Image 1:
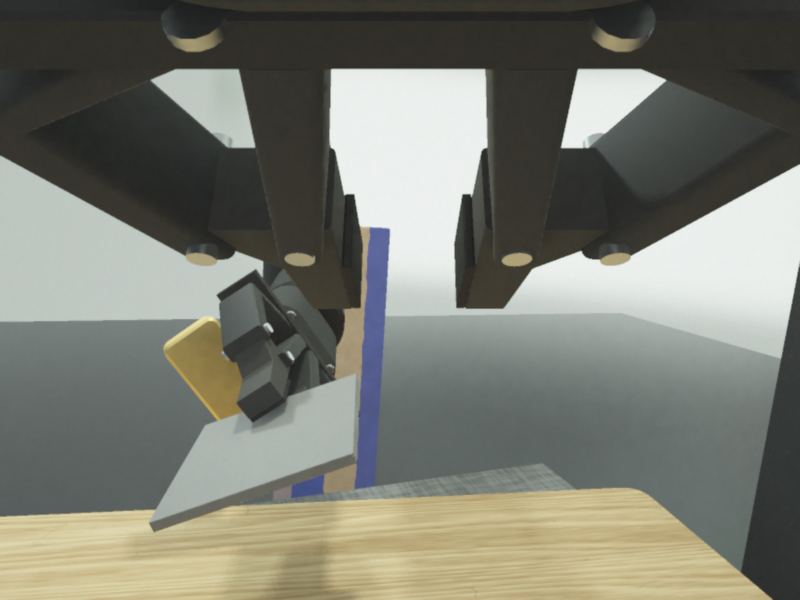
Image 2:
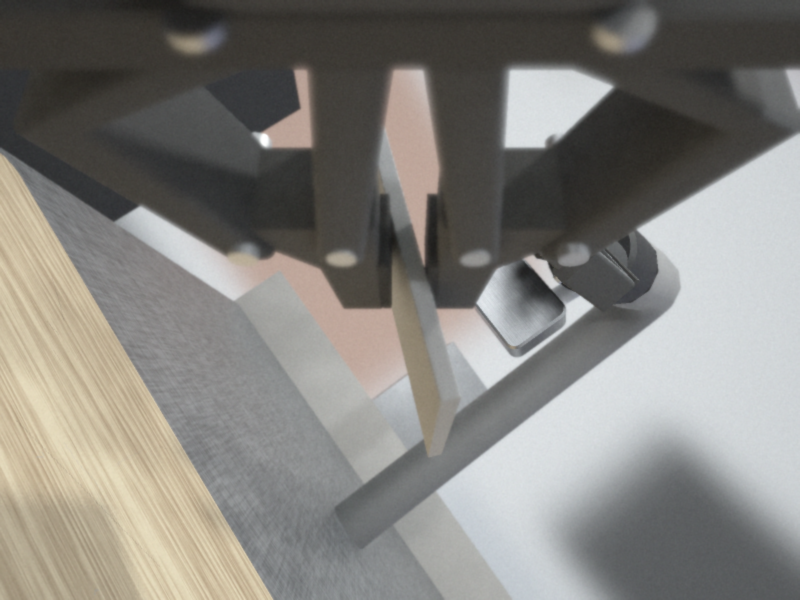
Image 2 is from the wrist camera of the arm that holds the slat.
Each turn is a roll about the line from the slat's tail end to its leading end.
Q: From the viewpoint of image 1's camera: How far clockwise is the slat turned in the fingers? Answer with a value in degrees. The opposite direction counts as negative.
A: +13
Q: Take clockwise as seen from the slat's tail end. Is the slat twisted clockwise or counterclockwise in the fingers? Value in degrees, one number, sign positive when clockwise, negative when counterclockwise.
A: -13
